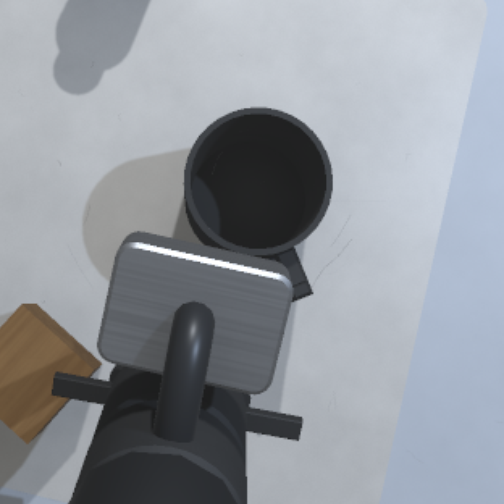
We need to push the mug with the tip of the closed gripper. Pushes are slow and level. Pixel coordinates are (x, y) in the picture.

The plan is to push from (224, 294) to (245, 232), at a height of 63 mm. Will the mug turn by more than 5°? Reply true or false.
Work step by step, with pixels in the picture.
In the picture, it goes mostly up.
The center of mass is at (255, 202).
The push's line passes through the center of mass.
Pushing up, through the center of mass, slides it with almost no turn.
Answer: false
